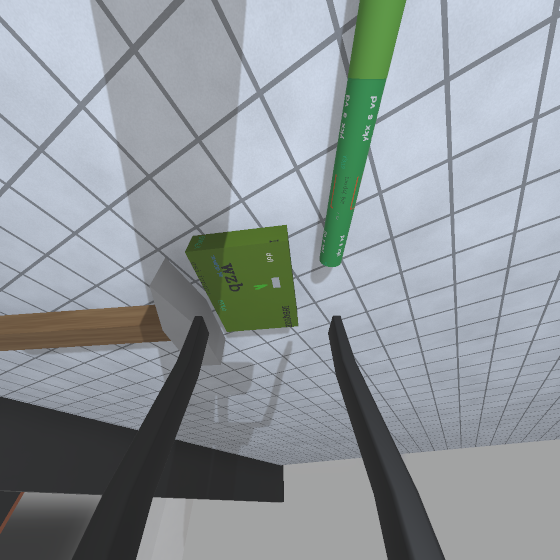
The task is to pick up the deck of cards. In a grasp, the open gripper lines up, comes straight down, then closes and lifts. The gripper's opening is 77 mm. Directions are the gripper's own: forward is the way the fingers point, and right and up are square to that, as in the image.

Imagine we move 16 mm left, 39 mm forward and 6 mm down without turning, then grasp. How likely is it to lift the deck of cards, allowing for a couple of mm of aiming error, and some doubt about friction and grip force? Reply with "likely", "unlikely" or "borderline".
borderline

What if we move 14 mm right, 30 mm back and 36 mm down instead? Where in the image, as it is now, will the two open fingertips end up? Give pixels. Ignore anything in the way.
[230, 398] and [351, 397]

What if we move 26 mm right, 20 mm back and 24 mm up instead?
[239, 331] and [397, 330]
